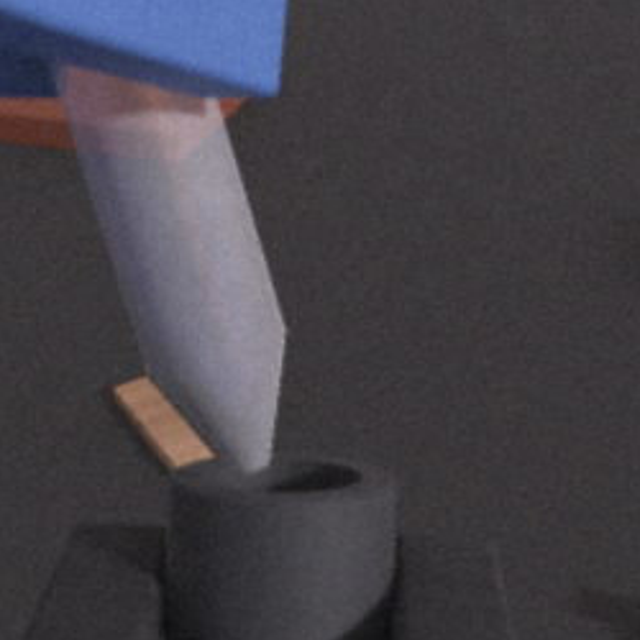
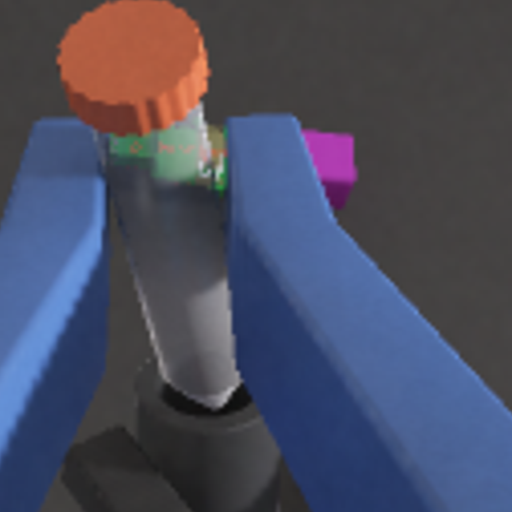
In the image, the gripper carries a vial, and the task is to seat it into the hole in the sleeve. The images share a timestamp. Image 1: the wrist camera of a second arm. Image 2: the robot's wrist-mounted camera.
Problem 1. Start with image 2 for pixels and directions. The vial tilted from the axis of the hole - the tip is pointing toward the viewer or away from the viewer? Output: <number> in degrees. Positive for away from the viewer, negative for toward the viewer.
20
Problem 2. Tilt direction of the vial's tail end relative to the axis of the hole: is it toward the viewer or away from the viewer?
Toward
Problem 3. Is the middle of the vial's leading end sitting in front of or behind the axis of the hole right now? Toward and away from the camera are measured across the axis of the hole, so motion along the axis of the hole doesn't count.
In front
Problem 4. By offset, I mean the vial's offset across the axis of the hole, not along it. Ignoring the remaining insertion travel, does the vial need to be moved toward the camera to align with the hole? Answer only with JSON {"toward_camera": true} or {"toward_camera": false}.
{"toward_camera": false}
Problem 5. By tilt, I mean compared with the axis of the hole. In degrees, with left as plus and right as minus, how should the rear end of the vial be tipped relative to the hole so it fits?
-7°
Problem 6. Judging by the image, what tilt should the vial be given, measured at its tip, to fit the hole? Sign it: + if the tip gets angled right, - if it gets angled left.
-7°
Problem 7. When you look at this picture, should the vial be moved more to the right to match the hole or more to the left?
left
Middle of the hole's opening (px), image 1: [282, 474]
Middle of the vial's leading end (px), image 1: [252, 465]
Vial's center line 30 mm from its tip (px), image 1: [151, 140]
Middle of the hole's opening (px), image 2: [208, 383]
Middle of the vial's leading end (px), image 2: [215, 399]
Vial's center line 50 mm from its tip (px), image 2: [160, 174]
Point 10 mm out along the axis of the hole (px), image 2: [208, 326]
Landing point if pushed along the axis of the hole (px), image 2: [215, 409]
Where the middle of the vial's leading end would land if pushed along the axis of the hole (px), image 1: [251, 486]
